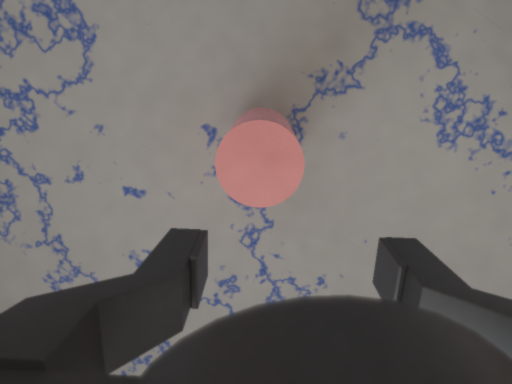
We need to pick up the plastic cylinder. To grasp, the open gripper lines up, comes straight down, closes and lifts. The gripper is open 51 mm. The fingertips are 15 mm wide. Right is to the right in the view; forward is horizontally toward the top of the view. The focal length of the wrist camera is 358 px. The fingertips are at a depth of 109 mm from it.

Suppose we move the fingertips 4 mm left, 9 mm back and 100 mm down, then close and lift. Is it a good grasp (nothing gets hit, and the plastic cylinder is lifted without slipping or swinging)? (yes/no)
no

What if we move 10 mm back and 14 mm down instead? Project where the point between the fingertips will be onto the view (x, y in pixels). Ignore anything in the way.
(287, 263)

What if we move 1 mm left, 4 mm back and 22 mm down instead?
(284, 239)

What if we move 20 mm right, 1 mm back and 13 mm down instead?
(348, 240)

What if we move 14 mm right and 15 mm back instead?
(332, 300)

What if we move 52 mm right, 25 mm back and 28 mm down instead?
(415, 281)

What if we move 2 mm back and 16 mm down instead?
(288, 240)

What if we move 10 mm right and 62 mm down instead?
(304, 194)
